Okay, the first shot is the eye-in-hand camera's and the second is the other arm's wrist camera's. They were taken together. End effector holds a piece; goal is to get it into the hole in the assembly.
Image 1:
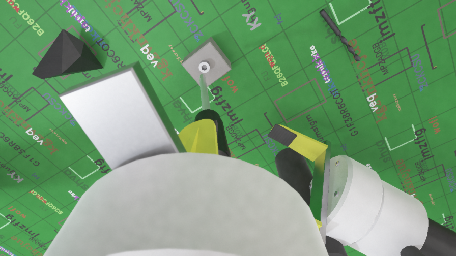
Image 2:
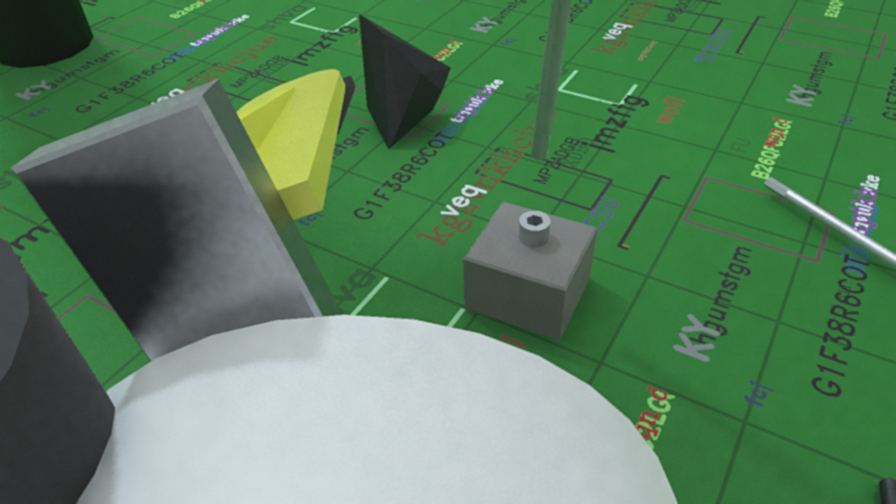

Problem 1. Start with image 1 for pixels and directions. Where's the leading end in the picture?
x=202, y=76

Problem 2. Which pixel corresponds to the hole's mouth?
x=204, y=67

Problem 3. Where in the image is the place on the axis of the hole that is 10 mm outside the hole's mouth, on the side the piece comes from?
x=203, y=70

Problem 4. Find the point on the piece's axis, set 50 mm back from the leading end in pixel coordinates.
x=205, y=100

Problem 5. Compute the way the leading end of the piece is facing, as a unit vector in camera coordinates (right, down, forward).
[-0.12, -0.48, 0.87]

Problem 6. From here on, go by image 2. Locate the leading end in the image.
x=539, y=155

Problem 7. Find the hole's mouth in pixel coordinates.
x=534, y=220

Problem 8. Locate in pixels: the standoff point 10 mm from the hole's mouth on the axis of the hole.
x=536, y=196

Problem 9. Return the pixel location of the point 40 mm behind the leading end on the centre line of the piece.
x=556, y=35

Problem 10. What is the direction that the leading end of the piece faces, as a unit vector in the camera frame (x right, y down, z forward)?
[-0.01, 0.67, 0.74]

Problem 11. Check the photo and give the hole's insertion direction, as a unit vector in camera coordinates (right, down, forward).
[0.03, 0.73, 0.68]

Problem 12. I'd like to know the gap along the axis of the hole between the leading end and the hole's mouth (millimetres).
25.3 mm

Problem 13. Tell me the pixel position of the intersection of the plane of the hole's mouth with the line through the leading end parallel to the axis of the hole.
x=534, y=220

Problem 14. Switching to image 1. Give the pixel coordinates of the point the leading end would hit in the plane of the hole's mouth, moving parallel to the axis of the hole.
x=204, y=67

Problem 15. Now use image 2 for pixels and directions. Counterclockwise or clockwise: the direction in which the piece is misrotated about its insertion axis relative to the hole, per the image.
clockwise

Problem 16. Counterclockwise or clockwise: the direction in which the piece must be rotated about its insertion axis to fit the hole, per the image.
counterclockwise

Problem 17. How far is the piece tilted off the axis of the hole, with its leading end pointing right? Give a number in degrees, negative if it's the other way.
-3

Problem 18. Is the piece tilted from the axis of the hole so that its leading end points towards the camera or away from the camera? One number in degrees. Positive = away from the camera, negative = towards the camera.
+5

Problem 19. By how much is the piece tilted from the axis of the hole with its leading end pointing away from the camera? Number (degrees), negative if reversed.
+5

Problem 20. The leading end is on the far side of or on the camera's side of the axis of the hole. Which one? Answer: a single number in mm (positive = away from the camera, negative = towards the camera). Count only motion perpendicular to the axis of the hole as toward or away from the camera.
0.0

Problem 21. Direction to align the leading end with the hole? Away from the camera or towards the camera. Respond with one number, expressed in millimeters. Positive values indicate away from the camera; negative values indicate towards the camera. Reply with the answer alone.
0.0

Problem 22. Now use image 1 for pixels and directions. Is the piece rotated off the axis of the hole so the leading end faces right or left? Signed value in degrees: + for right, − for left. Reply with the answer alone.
-6

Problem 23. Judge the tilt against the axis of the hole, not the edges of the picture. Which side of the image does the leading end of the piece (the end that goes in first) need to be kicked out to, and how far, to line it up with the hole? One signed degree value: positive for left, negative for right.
-6°
